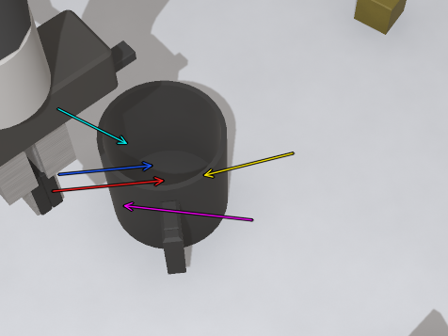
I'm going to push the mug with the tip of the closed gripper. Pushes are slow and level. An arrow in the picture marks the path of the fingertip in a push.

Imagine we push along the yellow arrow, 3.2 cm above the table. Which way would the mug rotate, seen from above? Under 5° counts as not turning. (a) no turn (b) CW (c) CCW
a

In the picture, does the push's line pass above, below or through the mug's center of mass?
Through it

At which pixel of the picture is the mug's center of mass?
[168, 180]

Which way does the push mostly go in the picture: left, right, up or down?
left

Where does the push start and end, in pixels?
From [292, 153] to [204, 175]
